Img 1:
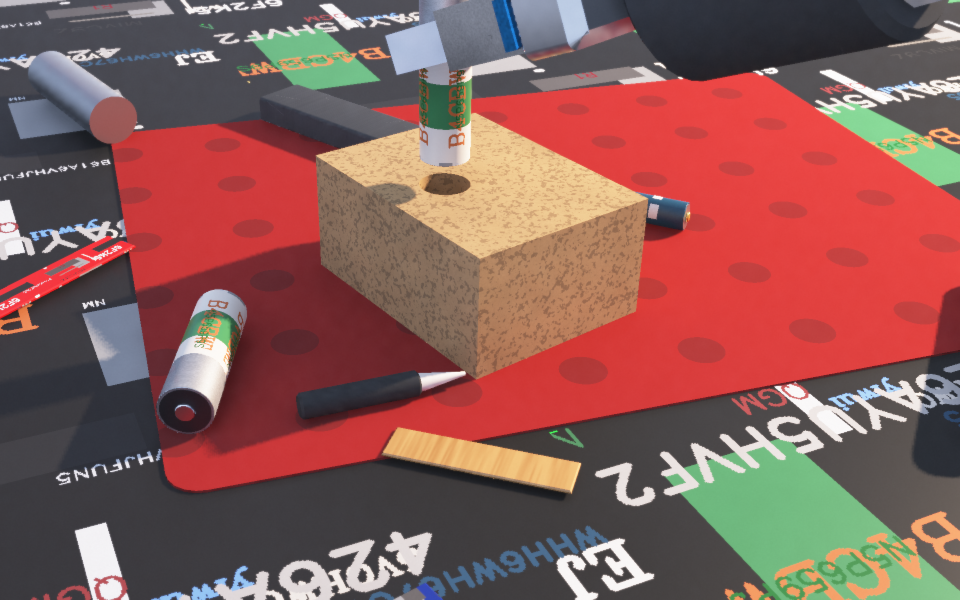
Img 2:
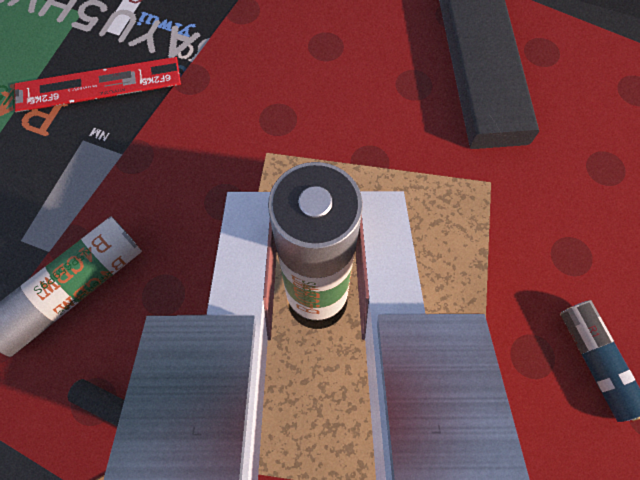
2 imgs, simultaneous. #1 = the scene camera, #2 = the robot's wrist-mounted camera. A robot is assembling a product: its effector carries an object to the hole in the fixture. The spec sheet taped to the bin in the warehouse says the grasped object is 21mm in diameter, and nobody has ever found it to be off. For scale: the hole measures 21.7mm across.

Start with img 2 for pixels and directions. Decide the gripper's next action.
It's lined up and straight, so guide it straight in.
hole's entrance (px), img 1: [444, 183]
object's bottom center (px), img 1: [444, 156]
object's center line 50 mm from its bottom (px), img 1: [445, 39]
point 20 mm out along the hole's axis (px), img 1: [445, 139]
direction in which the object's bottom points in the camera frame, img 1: [-0.02, 0.86, 0.51]
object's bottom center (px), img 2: [316, 289]
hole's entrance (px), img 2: [317, 299]
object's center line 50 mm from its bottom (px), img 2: [316, 235]
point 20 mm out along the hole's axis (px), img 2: [317, 283]
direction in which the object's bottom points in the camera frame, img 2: [-0.01, 0.36, 0.93]
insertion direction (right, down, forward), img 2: [-0.01, 0.36, 0.93]
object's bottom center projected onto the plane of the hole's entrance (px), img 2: [316, 298]
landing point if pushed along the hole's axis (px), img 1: [444, 183]
